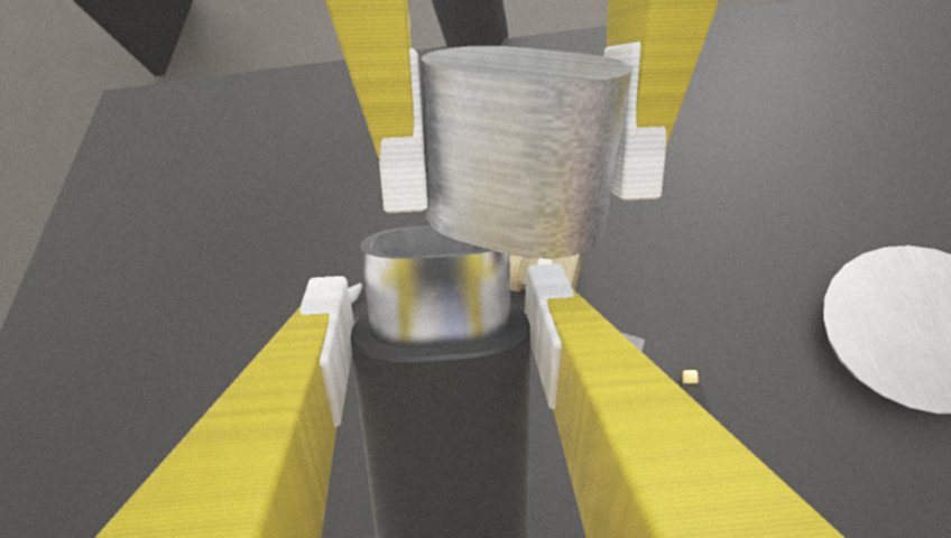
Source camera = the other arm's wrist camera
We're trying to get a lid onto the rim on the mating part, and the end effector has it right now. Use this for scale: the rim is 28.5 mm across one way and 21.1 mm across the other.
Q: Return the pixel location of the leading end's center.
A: (514, 219)
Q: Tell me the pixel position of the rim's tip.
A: (435, 239)
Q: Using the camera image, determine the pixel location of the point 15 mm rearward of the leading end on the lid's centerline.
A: (519, 142)
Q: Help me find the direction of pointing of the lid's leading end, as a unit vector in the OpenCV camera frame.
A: [-0.02, 0.85, 0.52]
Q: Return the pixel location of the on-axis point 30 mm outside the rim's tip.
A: (425, 73)
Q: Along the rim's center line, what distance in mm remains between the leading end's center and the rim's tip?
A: 3.4 mm
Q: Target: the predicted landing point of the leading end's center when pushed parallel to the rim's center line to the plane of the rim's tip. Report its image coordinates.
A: (514, 235)
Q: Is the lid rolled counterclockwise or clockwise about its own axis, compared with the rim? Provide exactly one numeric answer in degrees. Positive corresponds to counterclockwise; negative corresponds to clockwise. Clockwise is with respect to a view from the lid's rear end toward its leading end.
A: -32
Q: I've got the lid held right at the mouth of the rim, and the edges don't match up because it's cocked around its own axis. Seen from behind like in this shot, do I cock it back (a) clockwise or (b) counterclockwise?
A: b
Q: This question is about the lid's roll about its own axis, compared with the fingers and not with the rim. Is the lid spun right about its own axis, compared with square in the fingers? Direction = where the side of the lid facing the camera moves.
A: No
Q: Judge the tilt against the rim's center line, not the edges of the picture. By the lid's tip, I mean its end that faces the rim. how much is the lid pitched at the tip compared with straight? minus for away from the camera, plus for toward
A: -11°
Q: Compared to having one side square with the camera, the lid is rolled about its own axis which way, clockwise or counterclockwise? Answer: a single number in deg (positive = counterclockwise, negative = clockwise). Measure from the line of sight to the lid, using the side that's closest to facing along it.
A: -21
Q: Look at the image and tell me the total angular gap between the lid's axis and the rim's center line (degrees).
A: 12°
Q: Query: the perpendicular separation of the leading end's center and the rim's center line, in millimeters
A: 15.2 mm
